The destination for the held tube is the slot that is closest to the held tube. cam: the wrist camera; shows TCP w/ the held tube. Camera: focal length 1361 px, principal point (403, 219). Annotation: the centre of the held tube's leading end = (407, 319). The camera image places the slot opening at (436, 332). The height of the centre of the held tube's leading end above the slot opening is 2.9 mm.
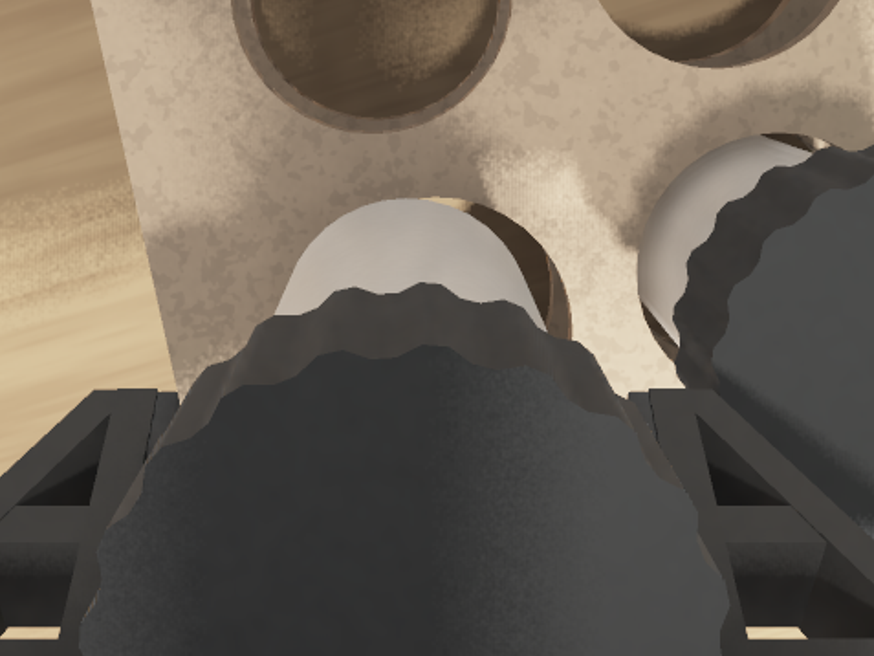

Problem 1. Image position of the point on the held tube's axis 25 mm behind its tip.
(406, 398)
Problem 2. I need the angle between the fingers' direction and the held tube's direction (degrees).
31
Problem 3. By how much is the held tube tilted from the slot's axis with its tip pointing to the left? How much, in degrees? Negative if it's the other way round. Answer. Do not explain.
0
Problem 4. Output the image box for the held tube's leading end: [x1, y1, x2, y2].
[296, 209, 517, 426]
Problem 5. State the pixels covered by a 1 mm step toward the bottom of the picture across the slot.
10.7
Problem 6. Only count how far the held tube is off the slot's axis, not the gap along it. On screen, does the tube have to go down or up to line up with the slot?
Down
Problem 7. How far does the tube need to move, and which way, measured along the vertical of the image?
1.9 mm toward the bottom
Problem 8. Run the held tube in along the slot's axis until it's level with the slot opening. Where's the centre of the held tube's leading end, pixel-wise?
(406, 312)
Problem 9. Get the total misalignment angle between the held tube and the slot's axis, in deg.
0
